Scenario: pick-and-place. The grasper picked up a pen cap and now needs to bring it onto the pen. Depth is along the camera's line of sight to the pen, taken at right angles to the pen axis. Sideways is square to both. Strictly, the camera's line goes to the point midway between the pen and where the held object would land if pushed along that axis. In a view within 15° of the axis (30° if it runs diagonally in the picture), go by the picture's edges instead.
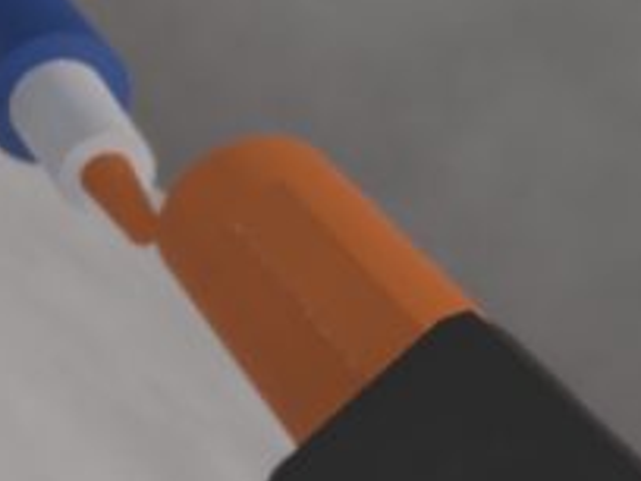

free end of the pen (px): (145, 231)
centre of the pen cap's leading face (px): (244, 214)
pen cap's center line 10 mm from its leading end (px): (312, 293)
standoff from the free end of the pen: 4.2 mm
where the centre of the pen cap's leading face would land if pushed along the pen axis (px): (222, 187)
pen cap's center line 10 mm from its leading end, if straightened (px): (305, 288)
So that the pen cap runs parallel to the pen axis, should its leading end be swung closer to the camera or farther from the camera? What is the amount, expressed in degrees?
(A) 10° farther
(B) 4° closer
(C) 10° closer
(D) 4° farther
D
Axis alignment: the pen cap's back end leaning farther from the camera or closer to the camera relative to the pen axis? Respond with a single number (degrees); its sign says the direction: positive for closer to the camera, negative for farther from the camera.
-4
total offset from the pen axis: 7.4 mm
